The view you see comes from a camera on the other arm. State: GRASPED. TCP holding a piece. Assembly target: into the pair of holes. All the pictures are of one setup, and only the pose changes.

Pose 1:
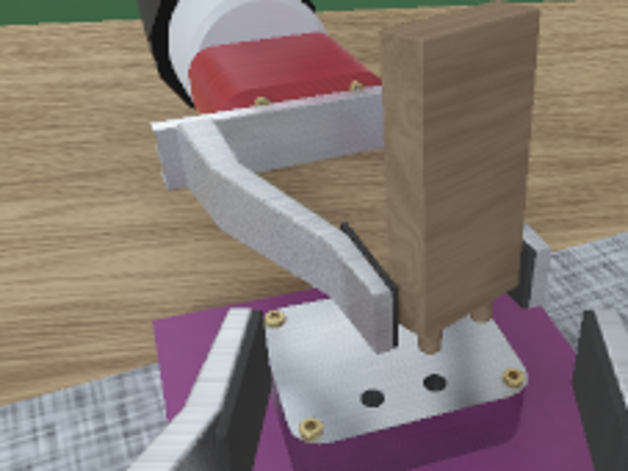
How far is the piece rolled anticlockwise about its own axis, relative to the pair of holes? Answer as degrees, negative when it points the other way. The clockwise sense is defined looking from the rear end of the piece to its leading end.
23
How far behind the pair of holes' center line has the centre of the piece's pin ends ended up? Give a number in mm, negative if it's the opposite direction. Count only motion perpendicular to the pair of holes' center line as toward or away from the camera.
-3.3
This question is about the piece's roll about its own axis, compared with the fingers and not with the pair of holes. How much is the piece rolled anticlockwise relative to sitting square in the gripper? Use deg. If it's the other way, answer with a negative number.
18
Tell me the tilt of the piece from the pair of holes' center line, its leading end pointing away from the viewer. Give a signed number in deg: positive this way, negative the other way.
-7
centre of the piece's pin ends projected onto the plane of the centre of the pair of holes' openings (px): (449, 402)
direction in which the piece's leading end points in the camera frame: [0.02, 0.82, 0.57]

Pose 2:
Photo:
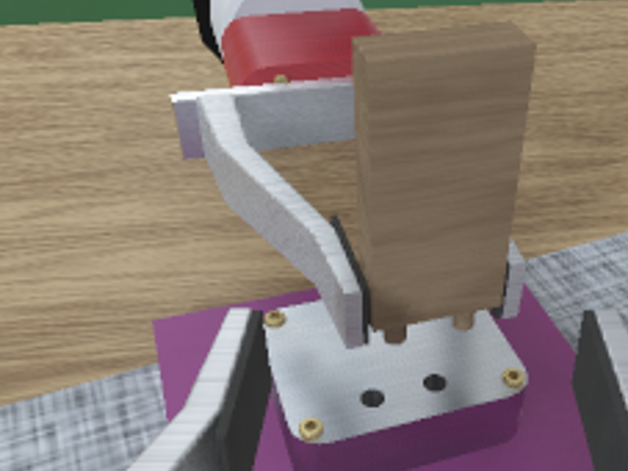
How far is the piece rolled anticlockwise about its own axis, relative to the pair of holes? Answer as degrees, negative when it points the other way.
-2
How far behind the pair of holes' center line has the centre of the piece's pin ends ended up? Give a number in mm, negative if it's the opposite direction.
-1.1
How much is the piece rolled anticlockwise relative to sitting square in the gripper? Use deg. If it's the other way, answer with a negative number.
0
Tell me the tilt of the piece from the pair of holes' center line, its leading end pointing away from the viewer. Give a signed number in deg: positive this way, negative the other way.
0
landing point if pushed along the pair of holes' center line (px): (425, 394)
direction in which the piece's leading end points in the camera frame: [-0.02, 0.74, 0.67]

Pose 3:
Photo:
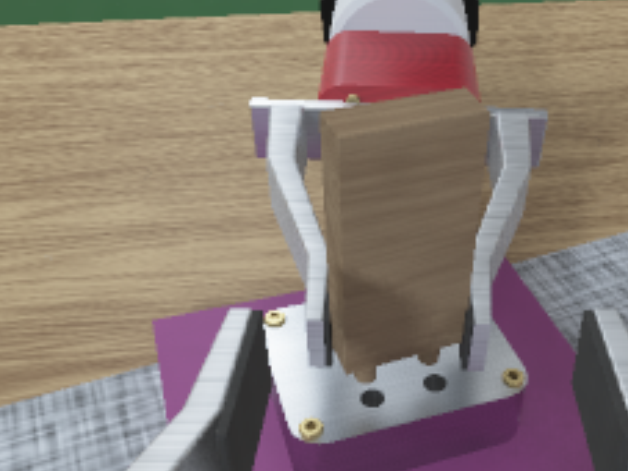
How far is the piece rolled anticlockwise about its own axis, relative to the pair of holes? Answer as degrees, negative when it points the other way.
4
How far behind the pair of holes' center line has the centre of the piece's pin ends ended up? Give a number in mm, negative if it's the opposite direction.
0.1
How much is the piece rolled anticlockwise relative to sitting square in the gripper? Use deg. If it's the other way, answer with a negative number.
23
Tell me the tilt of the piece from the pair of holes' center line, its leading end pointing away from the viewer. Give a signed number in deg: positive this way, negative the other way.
1
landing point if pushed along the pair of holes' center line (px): (396, 390)
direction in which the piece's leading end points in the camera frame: [-0.04, 0.74, 0.67]

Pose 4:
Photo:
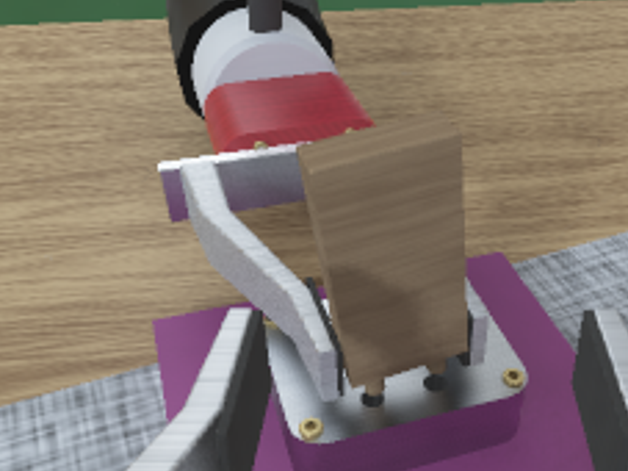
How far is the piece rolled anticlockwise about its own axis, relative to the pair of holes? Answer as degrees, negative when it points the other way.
1
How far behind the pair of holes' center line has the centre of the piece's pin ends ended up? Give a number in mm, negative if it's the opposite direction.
2.4
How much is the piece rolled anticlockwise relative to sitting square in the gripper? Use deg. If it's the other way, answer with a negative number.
1
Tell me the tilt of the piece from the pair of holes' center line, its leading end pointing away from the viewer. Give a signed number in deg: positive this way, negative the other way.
2
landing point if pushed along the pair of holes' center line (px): (406, 384)
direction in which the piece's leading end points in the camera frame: [0.07, 0.72, 0.69]

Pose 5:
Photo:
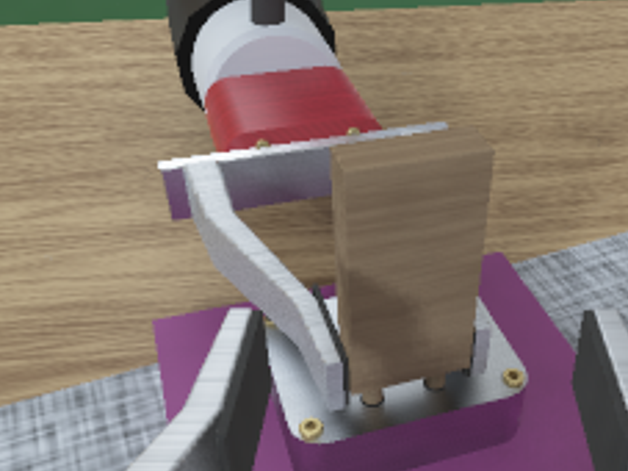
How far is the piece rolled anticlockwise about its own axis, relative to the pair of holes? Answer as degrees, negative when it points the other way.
0
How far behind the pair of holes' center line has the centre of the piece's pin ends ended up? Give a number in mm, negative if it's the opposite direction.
0.0
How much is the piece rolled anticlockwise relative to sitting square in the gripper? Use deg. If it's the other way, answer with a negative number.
0
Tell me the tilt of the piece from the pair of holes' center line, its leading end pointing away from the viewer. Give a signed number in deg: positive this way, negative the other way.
0
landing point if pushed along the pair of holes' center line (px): (404, 390)
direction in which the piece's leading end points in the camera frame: [-0.03, 0.75, 0.66]
